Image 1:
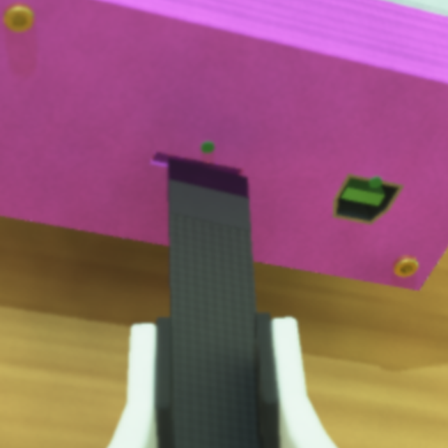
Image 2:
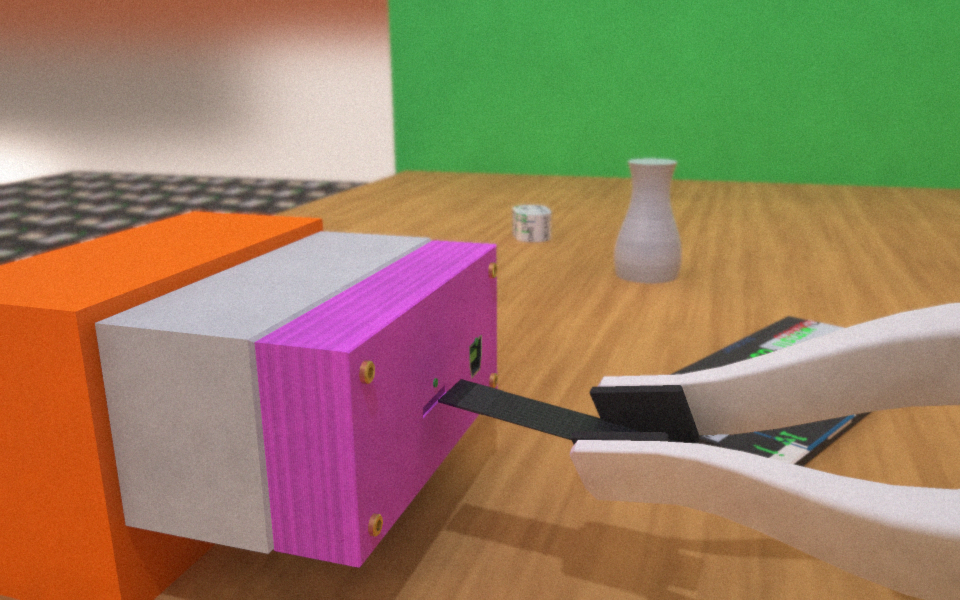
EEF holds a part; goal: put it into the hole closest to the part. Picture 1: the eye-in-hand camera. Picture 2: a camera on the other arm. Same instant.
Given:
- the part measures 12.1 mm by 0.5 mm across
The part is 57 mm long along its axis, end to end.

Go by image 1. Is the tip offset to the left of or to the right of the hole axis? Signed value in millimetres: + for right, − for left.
1.4

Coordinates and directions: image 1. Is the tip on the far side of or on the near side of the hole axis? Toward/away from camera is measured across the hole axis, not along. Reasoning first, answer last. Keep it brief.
Image 1: tip at (207, 168), hole at (197, 166)
Image 2: tip at (449, 390), hole at (435, 400)
Let g be the gap along the axis, d the offset away from image 1's camera, and s the offset to the right in image 1
s ≈ 1.4 mm
In image 1 it looks 0.6 mm out along the axis: 0.68 g + 0.73 d = 0.6
In image 2 it looks 2.8 mm out along the axis: 0.94 g + 0.28 d + 0.2 s = 2.8
Solving: g = 3.4 mm, d = -2.3 mm
Final answer: Near side

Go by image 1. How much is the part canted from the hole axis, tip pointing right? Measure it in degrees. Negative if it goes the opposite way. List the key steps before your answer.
Tip at (207, 168)
30 mm back along its center line: (215, 344)
If it were straight, that would be at (239, 327)
The difference has a component of 27.2 px left
At about 7.89 px/mm, that's 27.2 / 7.89 = 3.4 mm
Its rear end leans asin(3.4 / 30) = 7° that way, so its tip points right
Final answer: 7

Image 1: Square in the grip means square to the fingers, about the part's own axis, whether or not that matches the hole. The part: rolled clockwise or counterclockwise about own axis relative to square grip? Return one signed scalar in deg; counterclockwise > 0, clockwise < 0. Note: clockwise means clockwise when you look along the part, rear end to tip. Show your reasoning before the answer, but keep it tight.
Across its tip, its midline runs from (167, 159) to (247, 178)
Square in the fingers, that would run from (165, 170) to (250, 166)
So it's rolled about 23° clockwise
Final answer: -23

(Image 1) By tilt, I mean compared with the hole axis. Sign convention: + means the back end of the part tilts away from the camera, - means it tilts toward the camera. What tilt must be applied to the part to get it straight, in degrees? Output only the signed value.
-5

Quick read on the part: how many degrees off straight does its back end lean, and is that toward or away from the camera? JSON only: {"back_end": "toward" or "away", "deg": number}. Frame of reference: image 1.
{"back_end": "away", "deg": 5}

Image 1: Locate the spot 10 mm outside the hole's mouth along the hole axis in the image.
(206, 214)

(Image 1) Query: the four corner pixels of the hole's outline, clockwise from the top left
(156, 153), (242, 170), (237, 179), (152, 162)

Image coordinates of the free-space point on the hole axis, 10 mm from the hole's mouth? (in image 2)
(479, 405)

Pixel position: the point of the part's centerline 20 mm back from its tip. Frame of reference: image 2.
(539, 415)

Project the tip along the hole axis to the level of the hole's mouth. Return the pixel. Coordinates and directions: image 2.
(435, 388)

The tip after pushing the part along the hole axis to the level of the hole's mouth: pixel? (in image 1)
(204, 153)

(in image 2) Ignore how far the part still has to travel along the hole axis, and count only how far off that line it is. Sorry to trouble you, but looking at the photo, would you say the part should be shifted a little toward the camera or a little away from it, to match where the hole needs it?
away
